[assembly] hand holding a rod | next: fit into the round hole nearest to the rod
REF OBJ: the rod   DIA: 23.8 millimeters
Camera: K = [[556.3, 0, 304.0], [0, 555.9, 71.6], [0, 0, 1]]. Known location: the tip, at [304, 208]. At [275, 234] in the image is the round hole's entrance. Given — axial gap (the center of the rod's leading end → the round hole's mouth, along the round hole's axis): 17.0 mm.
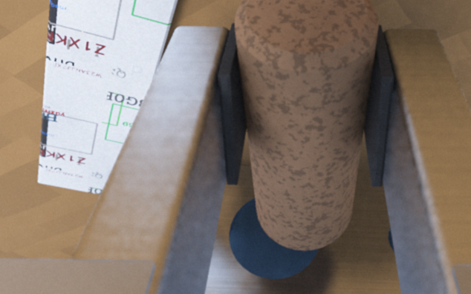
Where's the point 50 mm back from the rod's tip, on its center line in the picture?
[305, 76]
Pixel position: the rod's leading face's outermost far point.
[306, 174]
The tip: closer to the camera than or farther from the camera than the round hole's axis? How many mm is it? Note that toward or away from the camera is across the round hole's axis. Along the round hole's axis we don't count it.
Closer, 1 mm
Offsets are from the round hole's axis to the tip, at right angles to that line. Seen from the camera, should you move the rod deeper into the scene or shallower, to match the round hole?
Deeper
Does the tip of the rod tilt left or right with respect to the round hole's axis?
Right
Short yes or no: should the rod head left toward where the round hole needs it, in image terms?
Yes
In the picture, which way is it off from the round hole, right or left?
right
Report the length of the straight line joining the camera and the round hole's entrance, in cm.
16.0 cm
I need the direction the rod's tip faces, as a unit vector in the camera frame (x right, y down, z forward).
[-0.01, 0.67, 0.74]
